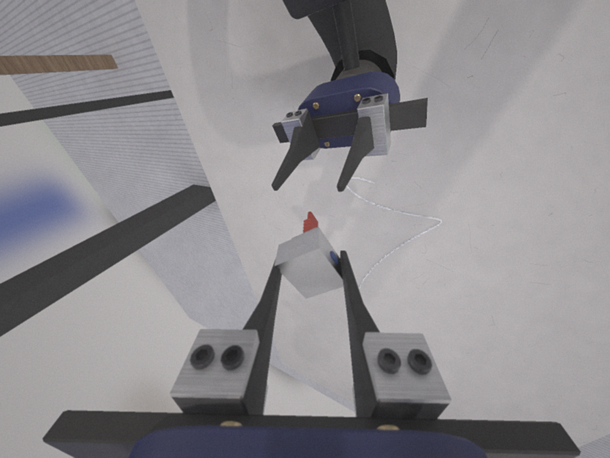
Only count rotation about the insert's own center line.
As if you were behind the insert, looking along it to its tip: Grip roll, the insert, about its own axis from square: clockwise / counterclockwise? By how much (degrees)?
30° counterclockwise
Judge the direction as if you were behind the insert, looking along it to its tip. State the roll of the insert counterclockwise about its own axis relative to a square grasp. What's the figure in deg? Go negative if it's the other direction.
30
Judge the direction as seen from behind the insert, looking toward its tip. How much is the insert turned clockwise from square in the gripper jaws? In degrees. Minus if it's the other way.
-30
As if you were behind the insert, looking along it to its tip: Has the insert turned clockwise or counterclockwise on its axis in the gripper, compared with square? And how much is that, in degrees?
30° counterclockwise
